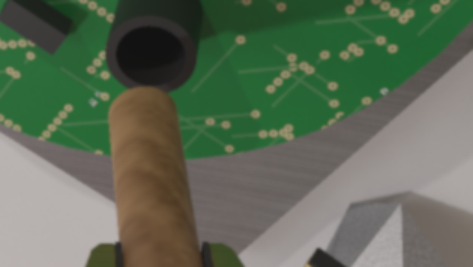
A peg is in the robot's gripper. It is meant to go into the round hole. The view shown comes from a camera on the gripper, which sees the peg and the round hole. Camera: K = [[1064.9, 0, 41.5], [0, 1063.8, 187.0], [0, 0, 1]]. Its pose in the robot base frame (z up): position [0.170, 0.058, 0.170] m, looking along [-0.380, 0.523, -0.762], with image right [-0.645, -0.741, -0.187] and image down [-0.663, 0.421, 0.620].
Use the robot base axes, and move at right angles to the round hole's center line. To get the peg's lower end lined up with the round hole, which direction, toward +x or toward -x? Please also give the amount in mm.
+x, 3.1 mm
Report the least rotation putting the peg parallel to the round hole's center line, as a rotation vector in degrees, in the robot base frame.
[-7, 8, 0]
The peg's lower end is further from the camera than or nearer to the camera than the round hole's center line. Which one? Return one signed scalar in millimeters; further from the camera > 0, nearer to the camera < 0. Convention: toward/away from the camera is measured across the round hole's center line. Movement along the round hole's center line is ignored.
3.9
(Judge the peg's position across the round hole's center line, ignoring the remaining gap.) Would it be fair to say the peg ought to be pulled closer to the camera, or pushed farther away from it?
pulled
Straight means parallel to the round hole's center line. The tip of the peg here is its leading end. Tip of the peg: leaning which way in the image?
Left
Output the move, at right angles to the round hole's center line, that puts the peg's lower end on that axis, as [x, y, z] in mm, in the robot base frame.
[3.1, -2.4, 0.0]
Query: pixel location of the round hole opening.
(150, 56)
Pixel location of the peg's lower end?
(142, 114)
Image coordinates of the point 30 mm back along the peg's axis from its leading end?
(160, 255)
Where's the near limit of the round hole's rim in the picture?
(156, 26)
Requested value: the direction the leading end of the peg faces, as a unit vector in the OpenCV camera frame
[0.00, -0.65, 0.76]
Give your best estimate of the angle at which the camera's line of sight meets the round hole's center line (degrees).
32°
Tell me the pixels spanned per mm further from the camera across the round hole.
5.6
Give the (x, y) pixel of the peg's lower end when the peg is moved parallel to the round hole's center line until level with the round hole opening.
(150, 78)
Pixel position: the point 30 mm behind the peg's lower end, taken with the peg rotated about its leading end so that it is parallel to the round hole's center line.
(115, 249)
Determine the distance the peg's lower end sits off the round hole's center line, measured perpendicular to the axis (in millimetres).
4.0 mm
